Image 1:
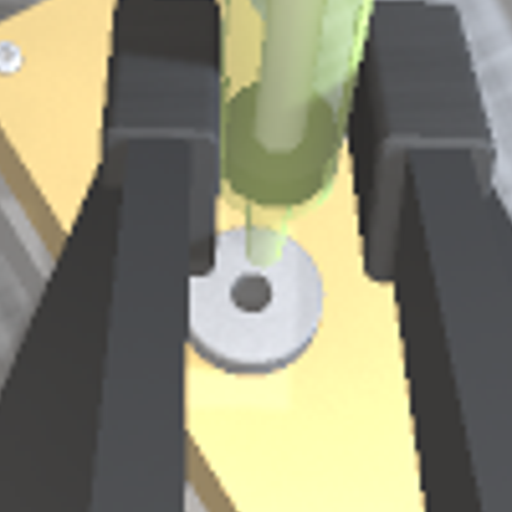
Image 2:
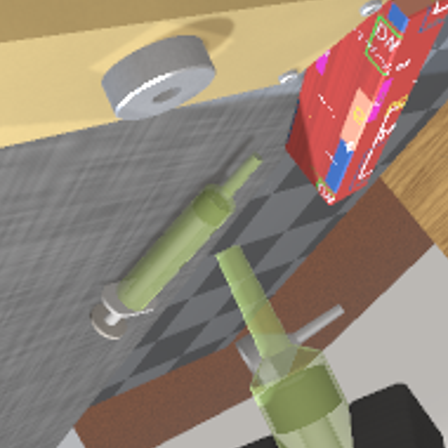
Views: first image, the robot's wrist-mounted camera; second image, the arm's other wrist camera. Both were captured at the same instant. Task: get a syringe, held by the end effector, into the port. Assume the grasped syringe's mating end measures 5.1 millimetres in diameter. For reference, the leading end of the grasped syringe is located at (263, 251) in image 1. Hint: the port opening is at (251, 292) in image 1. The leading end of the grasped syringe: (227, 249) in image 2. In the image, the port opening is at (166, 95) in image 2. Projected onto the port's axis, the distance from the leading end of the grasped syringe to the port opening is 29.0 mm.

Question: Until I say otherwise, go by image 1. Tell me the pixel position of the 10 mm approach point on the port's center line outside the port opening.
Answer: (255, 266)
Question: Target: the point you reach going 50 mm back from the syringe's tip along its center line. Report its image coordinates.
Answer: (294, 15)
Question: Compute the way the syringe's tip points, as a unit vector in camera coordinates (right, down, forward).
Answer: [-0.05, 0.44, 0.90]
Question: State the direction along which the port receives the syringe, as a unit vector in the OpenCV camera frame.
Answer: [-0.05, 0.38, 0.92]
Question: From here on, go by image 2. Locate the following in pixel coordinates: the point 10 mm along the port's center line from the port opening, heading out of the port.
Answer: (190, 146)
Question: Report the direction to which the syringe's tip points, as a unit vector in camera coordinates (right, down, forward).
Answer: [-0.44, -0.89, 0.09]
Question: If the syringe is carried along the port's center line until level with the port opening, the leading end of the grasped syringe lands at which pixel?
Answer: (154, 91)
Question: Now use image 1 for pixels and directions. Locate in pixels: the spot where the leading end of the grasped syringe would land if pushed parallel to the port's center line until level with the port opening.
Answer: (250, 330)
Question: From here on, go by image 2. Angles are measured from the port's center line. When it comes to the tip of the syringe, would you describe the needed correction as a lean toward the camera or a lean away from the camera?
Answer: Away
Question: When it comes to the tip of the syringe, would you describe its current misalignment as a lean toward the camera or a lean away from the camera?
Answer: Toward
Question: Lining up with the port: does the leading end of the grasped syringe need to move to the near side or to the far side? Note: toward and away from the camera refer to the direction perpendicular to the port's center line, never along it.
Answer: far side
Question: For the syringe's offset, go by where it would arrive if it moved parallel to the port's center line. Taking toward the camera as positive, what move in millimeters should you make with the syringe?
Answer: -4.8 mm
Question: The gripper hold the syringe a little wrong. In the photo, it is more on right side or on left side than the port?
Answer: Left side
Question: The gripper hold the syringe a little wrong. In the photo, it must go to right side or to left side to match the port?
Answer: Right side
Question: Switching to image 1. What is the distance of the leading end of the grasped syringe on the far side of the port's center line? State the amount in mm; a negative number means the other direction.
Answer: -5.1
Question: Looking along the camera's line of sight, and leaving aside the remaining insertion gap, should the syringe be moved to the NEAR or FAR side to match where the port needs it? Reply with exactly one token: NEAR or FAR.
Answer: FAR
